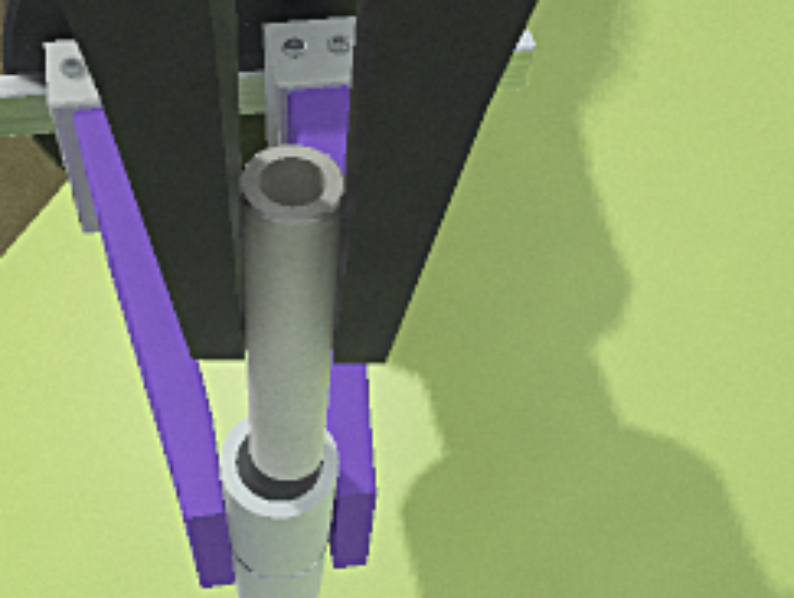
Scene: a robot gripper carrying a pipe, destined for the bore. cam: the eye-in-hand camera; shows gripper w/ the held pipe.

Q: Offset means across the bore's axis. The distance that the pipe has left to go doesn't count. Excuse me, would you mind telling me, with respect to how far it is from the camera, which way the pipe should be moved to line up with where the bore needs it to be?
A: Nearer the camera
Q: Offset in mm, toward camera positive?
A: -1.4 mm
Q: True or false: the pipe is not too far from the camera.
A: False
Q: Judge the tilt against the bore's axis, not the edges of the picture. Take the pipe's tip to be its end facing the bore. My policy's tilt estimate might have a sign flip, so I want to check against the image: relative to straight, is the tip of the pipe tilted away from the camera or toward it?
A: The tip is tilted toward the camera.
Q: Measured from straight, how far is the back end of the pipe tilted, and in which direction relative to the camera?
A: 7°, away from the camera
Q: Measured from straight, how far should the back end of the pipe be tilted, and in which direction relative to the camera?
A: 7°, toward the camera
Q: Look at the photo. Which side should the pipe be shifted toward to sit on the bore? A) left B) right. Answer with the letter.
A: A
